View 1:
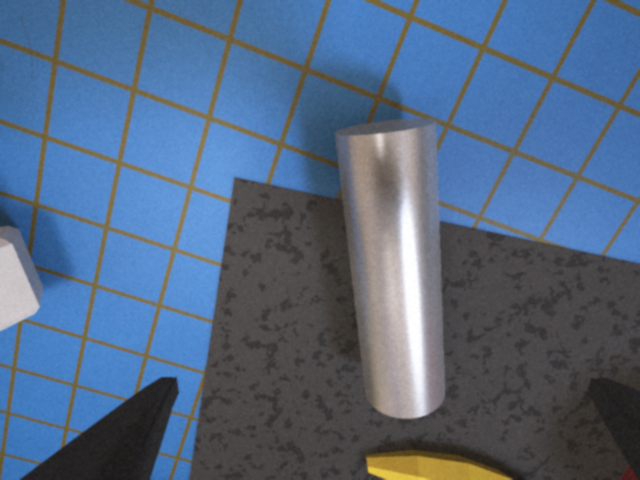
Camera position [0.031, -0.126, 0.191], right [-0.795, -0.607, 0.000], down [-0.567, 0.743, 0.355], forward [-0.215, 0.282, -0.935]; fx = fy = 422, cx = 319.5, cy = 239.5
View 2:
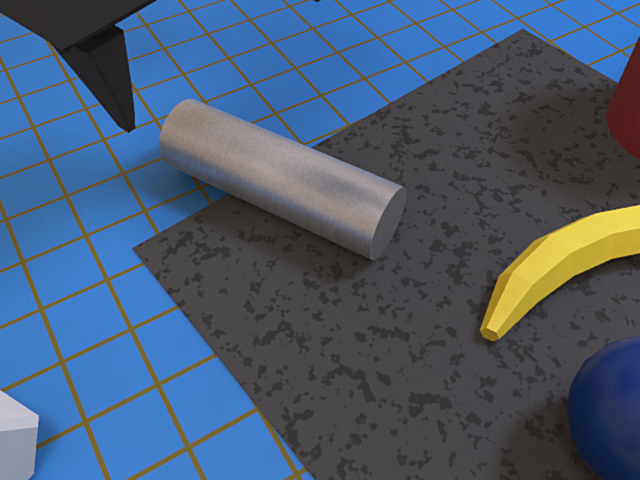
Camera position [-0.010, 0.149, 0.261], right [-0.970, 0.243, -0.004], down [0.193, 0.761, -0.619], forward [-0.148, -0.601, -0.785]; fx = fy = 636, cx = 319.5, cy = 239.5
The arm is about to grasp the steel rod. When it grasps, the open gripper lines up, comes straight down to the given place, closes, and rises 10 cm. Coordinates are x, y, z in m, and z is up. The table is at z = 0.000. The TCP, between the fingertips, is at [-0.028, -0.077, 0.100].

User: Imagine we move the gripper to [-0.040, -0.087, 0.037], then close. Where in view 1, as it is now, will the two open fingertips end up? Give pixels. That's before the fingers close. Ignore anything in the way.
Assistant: [266, 275] and [535, 276]

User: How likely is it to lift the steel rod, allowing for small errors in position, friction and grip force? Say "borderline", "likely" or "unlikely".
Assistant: unlikely
